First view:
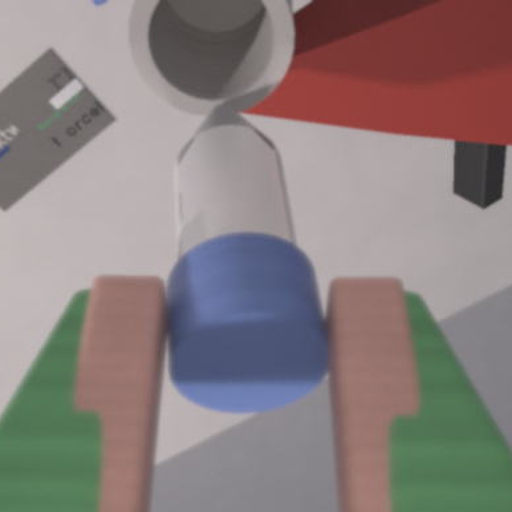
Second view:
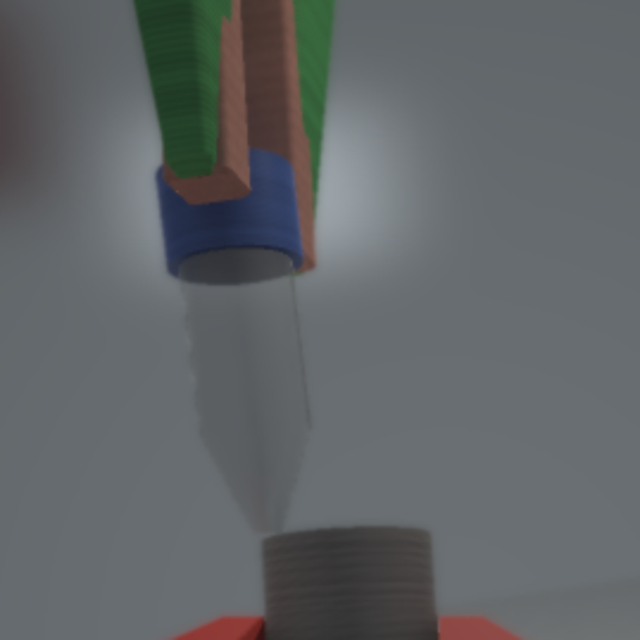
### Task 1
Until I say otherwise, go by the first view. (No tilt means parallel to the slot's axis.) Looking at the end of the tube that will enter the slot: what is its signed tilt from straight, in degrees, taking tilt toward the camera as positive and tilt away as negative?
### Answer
2°

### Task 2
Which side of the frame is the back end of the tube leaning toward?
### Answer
Right

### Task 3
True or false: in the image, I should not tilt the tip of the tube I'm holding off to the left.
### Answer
True

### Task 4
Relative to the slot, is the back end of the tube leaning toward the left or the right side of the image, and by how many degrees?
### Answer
Toward the right side, 6 degrees

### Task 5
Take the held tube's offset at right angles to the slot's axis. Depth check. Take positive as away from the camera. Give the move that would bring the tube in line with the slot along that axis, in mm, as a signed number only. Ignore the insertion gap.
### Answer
-9

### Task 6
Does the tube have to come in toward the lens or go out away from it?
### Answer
in

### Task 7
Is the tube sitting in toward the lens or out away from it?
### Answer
out

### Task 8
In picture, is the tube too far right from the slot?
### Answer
Yes

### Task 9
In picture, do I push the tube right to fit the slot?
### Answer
No
